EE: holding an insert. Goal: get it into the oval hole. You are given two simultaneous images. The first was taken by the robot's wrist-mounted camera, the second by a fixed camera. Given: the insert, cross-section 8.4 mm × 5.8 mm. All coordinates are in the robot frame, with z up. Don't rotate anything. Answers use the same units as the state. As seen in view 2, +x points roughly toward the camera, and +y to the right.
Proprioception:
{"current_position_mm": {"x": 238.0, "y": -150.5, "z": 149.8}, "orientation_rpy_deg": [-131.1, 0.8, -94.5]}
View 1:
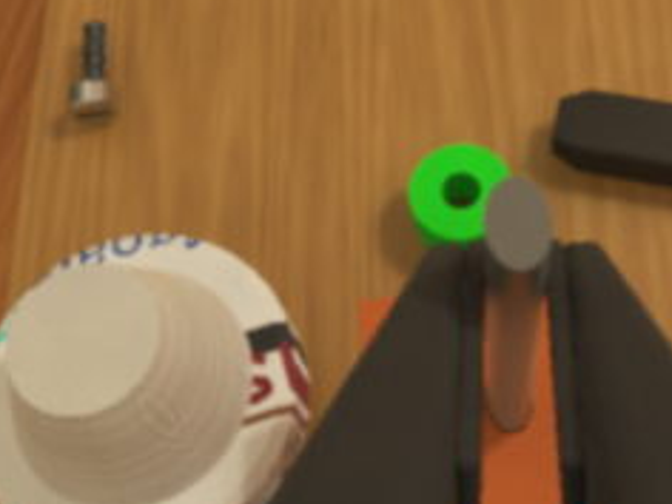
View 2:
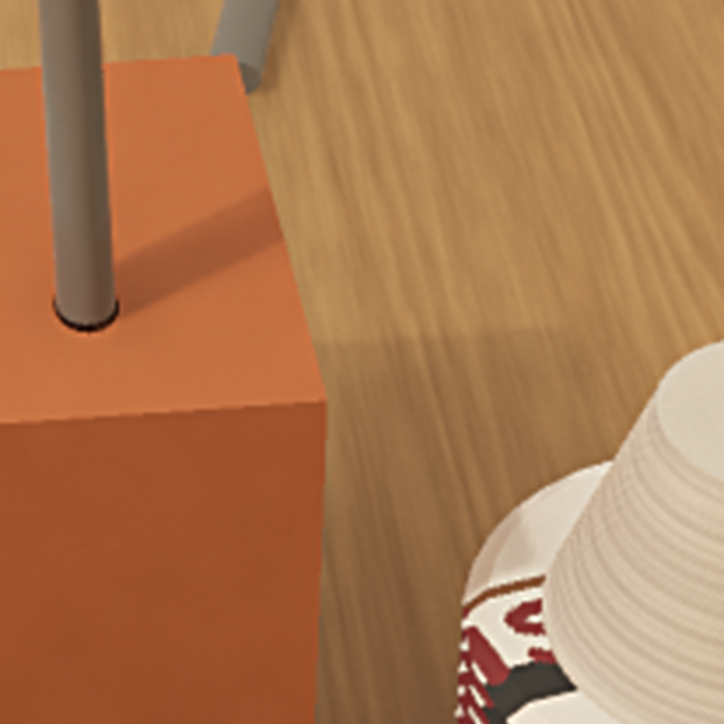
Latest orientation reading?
[-131.1, 0.8, -94.5]
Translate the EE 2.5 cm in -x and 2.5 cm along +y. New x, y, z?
{"x": 213.0, "y": -125.5, "z": 149.8}
